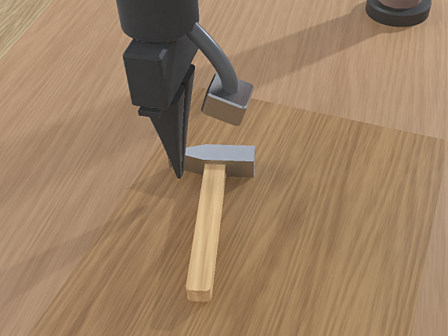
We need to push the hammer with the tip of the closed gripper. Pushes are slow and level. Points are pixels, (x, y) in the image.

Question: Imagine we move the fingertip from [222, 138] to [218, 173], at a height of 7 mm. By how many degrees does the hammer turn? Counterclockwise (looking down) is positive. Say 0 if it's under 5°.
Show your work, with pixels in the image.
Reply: In the image, it goes mostly down.
The center of mass is at [218, 166].
The push's line passes through the center of mass.
Pushing down, through the center of mass, slides it with almost no turn.
Answer: 0
